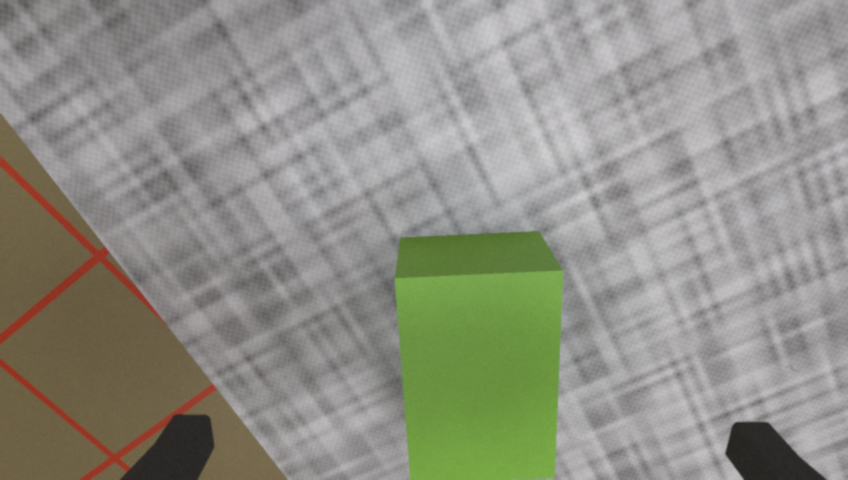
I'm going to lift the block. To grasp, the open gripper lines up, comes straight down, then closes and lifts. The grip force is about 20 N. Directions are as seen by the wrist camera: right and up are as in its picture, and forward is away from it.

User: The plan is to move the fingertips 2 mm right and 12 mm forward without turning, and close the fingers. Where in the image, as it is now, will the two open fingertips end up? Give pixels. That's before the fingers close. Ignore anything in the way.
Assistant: [242, 411] and [705, 417]

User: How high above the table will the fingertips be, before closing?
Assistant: 34 mm

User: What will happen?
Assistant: The fingers miss it, and close on air.
